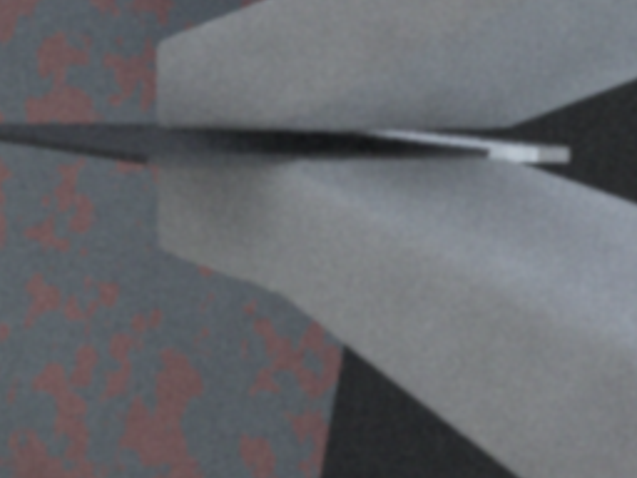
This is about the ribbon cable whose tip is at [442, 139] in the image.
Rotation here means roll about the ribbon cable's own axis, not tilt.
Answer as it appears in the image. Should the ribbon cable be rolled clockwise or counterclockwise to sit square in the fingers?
counterclockwise
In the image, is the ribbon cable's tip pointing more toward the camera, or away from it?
away
